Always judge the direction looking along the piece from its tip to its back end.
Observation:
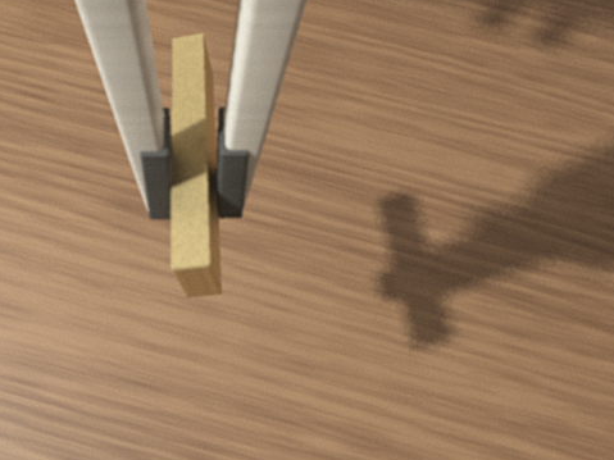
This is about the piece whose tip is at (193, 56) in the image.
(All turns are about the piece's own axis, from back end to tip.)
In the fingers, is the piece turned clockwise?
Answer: Yes
